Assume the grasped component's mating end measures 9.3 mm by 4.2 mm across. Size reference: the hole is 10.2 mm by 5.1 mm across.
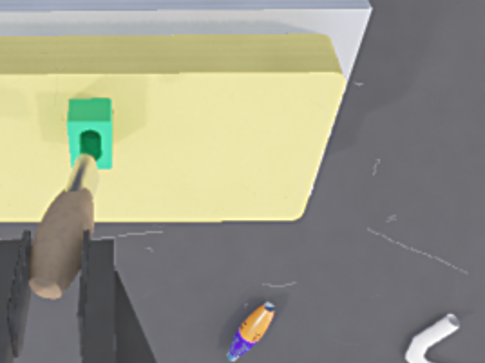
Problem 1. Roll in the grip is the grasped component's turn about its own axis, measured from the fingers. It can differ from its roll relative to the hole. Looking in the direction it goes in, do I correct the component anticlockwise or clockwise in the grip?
clockwise
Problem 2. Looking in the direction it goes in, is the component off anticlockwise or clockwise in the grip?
anticlockwise
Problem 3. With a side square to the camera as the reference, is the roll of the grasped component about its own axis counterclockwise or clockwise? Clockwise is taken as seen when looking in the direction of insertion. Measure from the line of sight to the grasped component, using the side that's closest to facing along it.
counterclockwise
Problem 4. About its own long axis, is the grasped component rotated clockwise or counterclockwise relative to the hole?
counterclockwise
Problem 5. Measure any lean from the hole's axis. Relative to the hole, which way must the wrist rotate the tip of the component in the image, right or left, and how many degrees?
Left, 13 degrees
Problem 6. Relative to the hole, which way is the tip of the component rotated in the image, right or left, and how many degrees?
Right, 13 degrees
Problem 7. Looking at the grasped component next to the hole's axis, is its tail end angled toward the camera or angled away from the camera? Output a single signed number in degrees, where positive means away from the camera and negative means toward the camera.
1
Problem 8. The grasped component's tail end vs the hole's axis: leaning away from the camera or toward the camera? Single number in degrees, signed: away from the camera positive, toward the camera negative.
1
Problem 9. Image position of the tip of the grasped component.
[88, 169]
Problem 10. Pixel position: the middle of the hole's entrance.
[90, 146]
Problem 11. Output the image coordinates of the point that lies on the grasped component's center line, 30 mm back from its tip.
[48, 280]
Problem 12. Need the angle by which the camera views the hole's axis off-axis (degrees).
44°
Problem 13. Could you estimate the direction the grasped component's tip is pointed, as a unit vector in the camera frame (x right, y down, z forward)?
[0.23, -0.75, 0.61]
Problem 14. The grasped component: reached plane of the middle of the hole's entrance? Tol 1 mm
no
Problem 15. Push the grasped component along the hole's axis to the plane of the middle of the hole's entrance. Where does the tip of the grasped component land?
[90, 140]
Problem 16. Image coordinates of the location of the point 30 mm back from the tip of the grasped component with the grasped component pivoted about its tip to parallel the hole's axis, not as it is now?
[83, 284]
